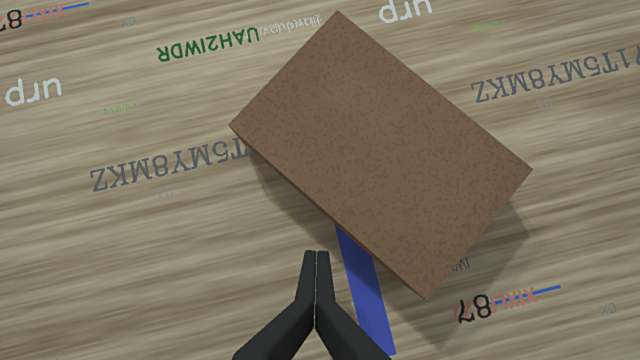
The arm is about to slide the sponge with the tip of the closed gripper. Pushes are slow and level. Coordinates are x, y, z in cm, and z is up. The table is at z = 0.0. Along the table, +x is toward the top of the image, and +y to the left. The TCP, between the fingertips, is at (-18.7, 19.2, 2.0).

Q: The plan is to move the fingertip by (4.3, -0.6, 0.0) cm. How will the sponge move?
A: It slides, and turns clockwise by about 20° (seen from above).

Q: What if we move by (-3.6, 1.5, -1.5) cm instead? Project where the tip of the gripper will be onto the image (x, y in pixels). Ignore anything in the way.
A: (278, 352)

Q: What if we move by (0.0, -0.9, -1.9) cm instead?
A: (336, 260)
